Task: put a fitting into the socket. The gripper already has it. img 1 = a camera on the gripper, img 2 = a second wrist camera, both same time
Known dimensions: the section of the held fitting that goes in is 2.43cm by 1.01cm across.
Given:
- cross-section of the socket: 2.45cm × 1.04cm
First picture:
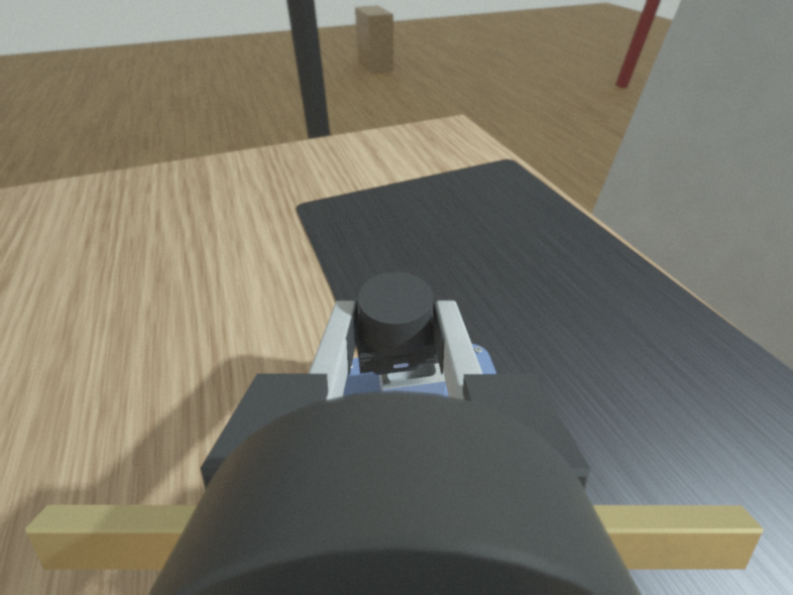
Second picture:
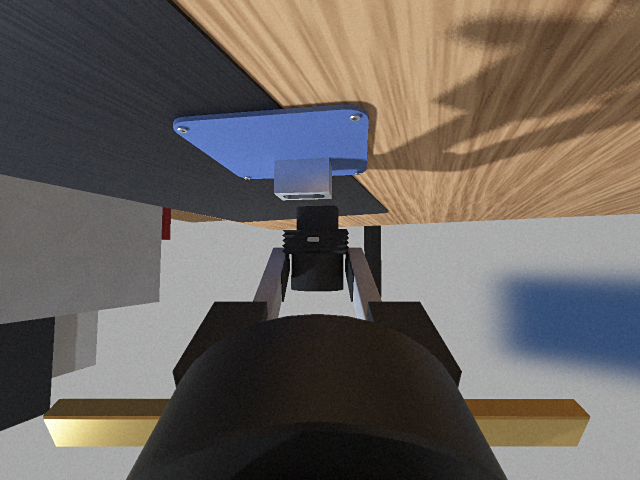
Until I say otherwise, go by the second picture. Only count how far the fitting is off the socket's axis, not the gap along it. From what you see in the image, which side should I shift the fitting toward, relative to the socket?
The left
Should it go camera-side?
No.
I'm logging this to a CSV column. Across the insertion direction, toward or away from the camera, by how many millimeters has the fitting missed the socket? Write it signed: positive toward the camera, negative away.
2
